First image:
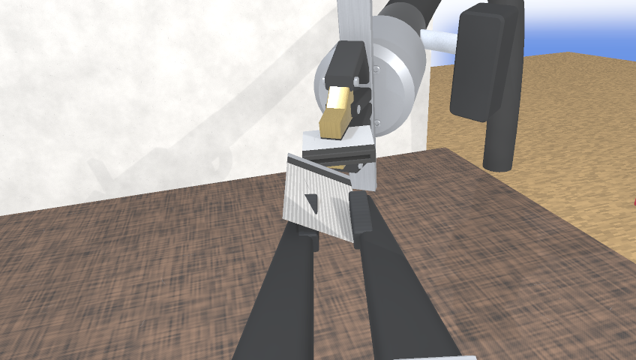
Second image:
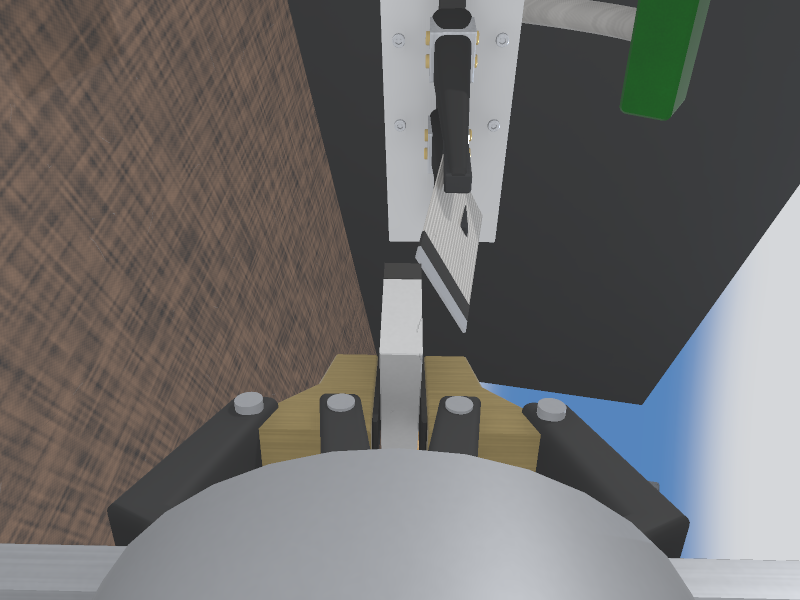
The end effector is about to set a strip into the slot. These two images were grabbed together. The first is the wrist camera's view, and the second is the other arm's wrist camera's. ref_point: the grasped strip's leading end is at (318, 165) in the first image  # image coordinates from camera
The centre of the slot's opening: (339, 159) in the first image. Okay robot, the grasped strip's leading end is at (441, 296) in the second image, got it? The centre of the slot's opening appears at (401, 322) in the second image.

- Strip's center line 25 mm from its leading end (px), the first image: (321, 192)
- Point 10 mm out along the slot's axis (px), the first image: (340, 171)
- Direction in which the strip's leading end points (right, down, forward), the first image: [-0.04, -0.43, 0.90]
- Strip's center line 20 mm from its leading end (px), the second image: (451, 246)
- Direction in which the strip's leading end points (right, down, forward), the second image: [-0.19, 0.70, -0.69]
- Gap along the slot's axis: 18.0 mm
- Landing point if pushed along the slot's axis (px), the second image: (444, 350)
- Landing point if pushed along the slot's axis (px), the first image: (318, 143)
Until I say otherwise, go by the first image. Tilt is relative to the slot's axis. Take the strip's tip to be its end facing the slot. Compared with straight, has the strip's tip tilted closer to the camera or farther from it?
Farther from the camera.
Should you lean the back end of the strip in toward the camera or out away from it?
away
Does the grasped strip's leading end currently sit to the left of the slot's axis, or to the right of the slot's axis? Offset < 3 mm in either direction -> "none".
Left
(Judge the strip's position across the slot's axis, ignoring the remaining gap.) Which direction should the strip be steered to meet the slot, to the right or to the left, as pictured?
It should be steered to the right.
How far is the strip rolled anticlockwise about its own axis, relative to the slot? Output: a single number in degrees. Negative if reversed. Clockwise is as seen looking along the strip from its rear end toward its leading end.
-29
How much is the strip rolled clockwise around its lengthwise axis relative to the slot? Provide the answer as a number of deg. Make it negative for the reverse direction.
29
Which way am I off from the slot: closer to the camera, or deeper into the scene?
Closer to the camera.
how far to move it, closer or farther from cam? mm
farther, 9.6 mm
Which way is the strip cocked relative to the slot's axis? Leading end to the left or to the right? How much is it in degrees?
2° left
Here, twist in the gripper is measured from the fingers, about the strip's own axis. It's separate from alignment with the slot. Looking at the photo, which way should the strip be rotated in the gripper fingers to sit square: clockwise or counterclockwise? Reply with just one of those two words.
counterclockwise
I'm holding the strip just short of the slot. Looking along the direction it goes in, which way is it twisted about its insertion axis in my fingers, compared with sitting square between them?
Clockwise
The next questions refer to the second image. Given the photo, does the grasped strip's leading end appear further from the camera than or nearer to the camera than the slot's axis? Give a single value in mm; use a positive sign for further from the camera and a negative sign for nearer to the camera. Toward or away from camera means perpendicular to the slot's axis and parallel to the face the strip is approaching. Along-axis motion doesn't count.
9.3
